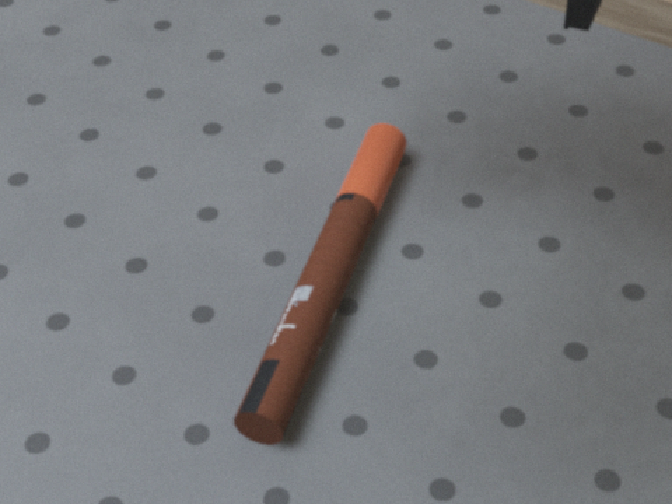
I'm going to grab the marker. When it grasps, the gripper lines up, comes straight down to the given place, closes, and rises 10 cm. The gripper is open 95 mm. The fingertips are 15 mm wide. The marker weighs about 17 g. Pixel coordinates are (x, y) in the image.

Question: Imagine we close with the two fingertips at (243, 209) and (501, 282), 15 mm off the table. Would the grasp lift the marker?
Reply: No
